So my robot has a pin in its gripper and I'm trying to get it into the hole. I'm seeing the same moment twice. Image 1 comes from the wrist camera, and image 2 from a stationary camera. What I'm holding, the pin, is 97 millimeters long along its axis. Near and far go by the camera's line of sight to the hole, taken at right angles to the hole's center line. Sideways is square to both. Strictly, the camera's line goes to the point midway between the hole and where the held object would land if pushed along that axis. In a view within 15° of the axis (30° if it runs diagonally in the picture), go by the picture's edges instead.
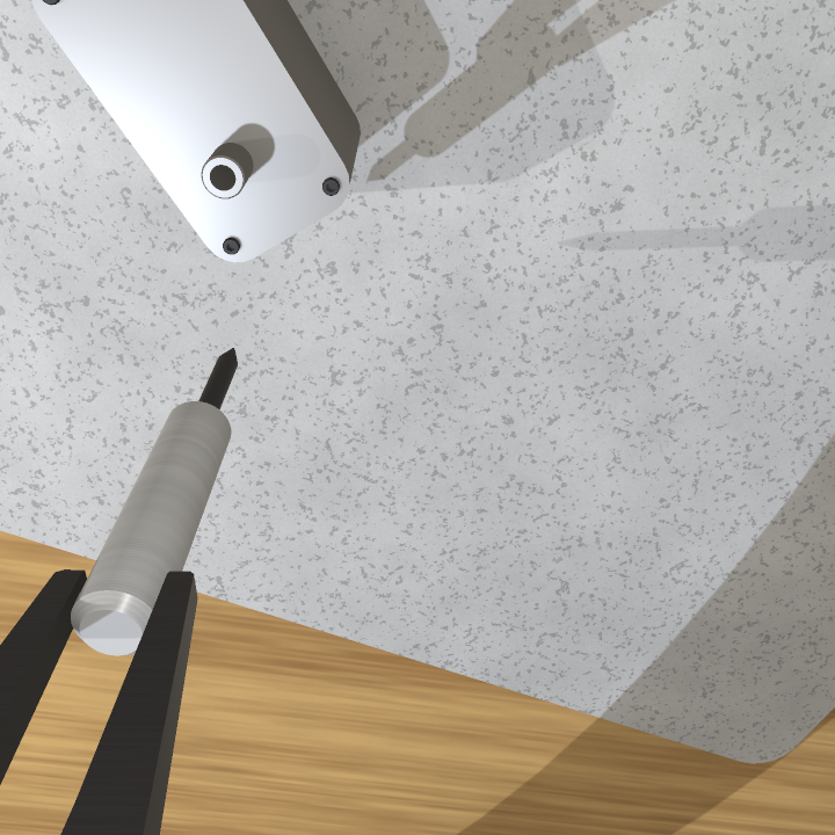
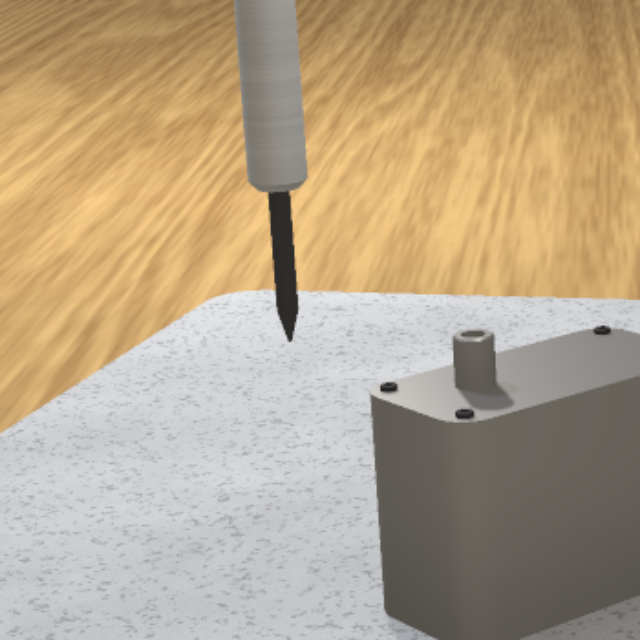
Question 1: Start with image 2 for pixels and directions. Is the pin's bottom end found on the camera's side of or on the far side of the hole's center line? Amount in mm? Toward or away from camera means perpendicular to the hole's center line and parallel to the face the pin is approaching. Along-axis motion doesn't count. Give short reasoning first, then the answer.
Image 2: tip at x=290, y=341, hole at x=473, y=334
Image 1: tip at x=233, y=349, hole at x=222, y=177
Let g be the gap along the axis, d the offset away from image 2's camera, and s the offset to the right in image 2
s ≈ -42.0 mm
In image 2 it looks 0.7 mm out along the axis: 0.96 g + 0.27 d + 0.01 s = 0.7
In image 1 it looks 24.9 mm across the axis (right is positive): -0.82 d - 0.58 s = 24.9
Solving: g = 1.4 mm, d = -0.7 mm
So: 0.7 mm to the camera's side
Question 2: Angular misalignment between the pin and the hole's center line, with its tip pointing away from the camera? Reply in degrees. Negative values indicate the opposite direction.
-1
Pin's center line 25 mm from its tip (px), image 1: x=212, y=398
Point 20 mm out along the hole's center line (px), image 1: x=204, y=204
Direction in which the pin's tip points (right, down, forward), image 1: [0.00, -0.51, 0.86]
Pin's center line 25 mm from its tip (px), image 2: x=282, y=235
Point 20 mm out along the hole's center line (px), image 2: x=468, y=250
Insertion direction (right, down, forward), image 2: [0.04, 0.97, 0.24]
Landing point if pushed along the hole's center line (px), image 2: x=290, y=347
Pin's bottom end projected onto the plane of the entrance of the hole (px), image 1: x=234, y=346
